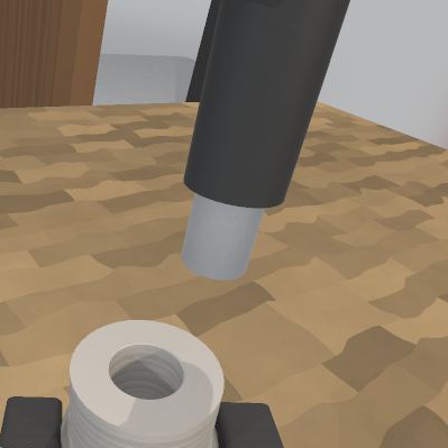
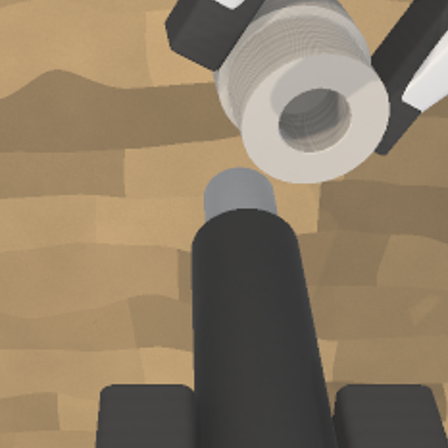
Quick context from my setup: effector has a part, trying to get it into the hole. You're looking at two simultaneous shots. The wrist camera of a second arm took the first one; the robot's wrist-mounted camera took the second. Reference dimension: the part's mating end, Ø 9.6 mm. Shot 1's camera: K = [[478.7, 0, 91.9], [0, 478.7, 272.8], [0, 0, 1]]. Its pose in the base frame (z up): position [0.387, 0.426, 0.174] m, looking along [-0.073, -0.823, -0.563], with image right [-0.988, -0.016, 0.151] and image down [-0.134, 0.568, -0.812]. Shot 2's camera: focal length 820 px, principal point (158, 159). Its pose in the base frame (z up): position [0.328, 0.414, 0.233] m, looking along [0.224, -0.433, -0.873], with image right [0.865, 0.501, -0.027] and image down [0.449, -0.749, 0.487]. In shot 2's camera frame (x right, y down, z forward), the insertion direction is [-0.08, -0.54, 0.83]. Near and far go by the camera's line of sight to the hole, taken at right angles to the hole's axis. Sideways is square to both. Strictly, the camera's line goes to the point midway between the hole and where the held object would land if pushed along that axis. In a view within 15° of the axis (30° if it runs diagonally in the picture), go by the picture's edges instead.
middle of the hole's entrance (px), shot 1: (146, 369)
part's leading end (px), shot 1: (212, 263)
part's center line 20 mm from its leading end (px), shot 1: (249, 126)
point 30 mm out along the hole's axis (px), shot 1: (169, 172)
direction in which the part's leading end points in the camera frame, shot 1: [-0.10, 0.85, 0.51]
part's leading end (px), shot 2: (238, 194)
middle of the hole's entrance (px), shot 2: (315, 122)
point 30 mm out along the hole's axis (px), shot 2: (378, 253)
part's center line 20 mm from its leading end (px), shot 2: (249, 297)
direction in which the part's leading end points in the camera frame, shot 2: [0.02, -0.56, 0.83]
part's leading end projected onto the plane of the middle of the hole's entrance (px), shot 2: (225, 148)
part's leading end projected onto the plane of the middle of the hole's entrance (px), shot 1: (200, 325)

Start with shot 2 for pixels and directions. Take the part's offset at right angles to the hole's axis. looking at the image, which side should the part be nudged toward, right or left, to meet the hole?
right

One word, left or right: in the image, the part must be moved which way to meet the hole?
right

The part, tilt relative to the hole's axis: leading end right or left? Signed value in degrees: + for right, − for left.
5.6

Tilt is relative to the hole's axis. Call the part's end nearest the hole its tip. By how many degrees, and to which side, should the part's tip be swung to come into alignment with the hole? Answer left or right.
5.6 degrees, left

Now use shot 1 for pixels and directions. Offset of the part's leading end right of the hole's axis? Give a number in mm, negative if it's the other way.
7.0

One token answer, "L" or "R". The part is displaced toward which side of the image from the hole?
R
